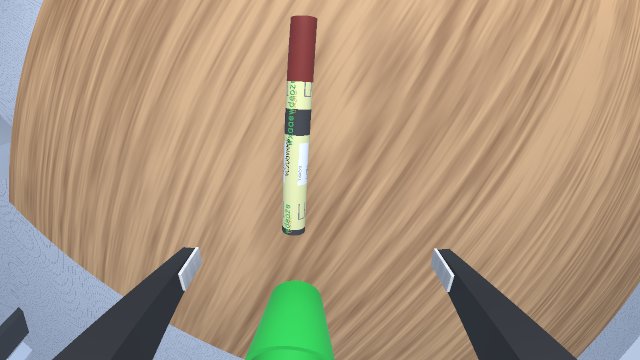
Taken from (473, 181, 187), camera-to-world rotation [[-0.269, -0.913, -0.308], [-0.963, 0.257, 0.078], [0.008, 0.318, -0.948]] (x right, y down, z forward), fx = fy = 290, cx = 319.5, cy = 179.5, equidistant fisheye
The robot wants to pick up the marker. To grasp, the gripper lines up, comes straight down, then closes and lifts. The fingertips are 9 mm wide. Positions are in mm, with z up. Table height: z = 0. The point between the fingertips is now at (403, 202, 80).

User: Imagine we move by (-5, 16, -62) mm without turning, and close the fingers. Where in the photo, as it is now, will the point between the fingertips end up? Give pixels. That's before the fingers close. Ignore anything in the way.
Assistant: (294, 217)

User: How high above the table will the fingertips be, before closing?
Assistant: 18 mm

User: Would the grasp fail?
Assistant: Yes

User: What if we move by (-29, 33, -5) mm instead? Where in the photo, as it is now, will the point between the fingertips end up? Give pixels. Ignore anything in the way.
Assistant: (271, 310)
